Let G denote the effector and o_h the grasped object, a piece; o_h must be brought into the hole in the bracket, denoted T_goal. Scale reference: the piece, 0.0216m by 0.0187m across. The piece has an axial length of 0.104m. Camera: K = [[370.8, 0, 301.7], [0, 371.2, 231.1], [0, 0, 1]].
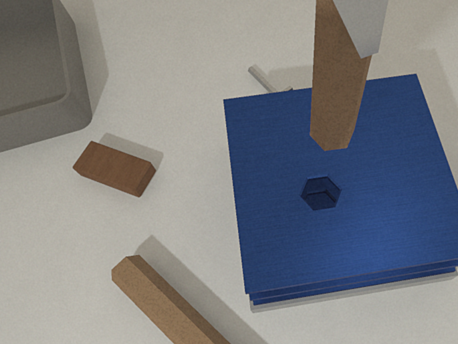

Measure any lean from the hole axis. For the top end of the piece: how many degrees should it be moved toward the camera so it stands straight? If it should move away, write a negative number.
-2°
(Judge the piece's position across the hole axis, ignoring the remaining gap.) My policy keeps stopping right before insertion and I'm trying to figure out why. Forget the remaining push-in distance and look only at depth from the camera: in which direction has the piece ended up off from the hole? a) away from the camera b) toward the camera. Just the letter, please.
a
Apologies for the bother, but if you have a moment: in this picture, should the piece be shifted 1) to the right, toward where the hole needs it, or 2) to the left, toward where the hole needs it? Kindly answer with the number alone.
2
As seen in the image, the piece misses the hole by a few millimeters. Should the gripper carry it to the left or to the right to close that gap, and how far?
To the left, 2 mm
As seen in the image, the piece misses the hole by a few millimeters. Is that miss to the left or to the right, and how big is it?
To the right, 2 mm
